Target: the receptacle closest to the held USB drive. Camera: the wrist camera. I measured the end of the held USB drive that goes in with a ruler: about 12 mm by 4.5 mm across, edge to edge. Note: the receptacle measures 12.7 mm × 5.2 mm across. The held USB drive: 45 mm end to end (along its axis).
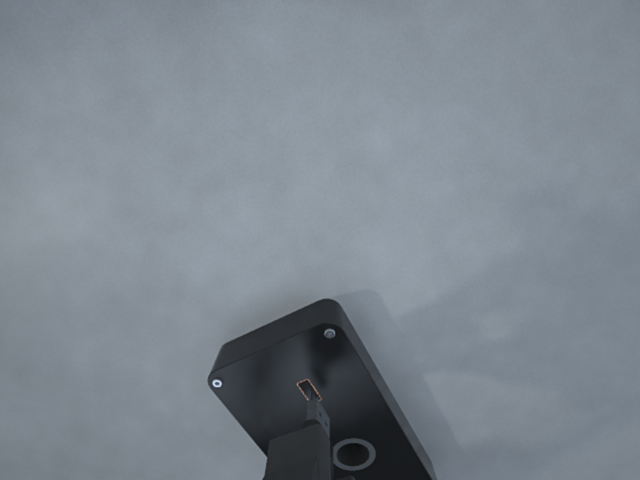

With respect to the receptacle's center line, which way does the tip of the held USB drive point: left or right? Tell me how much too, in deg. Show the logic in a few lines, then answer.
Tip at (318, 409)
10 mm back along its center line: (317, 430)
If it were straight, that would be at (318, 431)
The difference has a component of 0.7 px left
At about 2.59 px/mm, that's 0.7 / 2.59 = 0.3 mm
Its back end leans asin(0.3 / 10) = 2° that way, so its tip points right
=> right, 2°

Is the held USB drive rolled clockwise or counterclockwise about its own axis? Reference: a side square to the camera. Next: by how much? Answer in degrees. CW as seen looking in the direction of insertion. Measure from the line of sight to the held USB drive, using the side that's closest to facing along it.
counterclockwise, 27°

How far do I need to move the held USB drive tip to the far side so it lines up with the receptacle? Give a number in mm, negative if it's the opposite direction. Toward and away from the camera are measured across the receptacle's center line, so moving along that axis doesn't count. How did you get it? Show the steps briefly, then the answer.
Tip at (318, 409), receptacle at (309, 391)
Gap along the axis ≈ 8.6 mm
Pushed straight in, it lands at (318, 393)
Its miss has a component of 1.6 px to the far side
Scale that way ≈ 1.77 px/mm
Offset = 1.6 / 1.77 = 0.9 mm
=> -0.9

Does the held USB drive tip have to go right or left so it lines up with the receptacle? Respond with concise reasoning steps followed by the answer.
Tip at (318, 409), receptacle at (309, 391)
Gap along the axis ≈ 8.6 mm
Pushed straight in, it lands at (318, 393)
Its miss has a component of 9.4 px right
Scale that way ≈ 2.28 px/mm
Offset = 9.4 / 2.28 = 4.1 mm
=> left

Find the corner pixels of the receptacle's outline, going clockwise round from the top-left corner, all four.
(297, 383), (307, 379), (321, 399), (311, 403)

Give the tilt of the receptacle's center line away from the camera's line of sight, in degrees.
45°

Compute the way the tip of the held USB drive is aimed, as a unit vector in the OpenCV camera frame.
[0.03, -0.32, 0.95]

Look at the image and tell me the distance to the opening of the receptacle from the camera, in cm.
16.0 cm
